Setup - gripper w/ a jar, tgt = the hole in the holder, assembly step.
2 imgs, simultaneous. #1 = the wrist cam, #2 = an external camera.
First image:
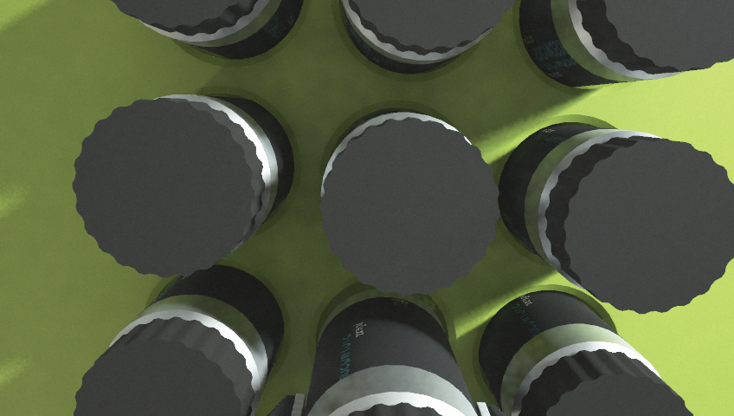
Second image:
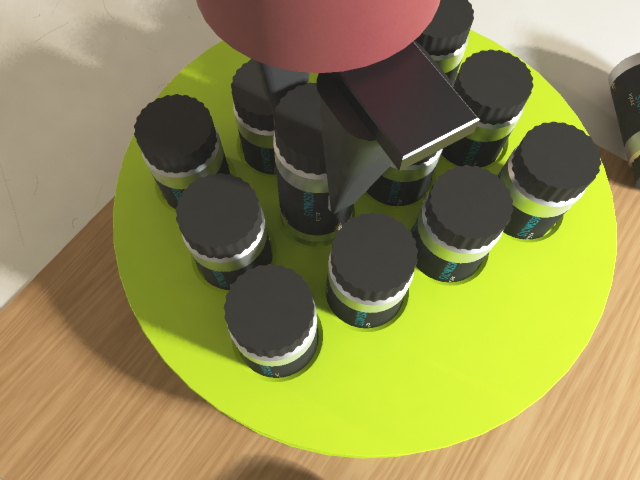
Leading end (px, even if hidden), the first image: x=382, y=348
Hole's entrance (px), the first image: x=382, y=343
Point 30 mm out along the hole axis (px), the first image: x=385, y=394
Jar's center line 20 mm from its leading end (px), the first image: x=385, y=380
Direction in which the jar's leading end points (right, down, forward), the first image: [-0.01, -0.16, 0.99]
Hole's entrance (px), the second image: x=317, y=211
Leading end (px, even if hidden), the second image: x=316, y=210
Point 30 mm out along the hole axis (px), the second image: x=317, y=182
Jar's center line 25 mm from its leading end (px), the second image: x=317, y=186
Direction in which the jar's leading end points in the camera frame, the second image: [-0.02, 0.40, 0.92]
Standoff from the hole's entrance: 2.1 mm
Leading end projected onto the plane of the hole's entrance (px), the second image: x=316, y=212
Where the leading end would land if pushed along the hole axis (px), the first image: x=381, y=345

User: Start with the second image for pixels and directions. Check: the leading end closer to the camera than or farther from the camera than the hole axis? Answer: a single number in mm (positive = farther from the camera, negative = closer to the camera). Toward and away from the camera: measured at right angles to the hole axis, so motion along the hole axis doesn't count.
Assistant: -0.4

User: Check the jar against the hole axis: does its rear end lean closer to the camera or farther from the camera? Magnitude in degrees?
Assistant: 0°

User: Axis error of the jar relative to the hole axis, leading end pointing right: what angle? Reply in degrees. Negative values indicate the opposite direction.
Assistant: -1

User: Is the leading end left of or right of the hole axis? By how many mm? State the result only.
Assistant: 0.6 mm left

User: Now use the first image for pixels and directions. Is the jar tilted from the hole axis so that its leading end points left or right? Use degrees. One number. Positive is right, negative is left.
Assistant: -1
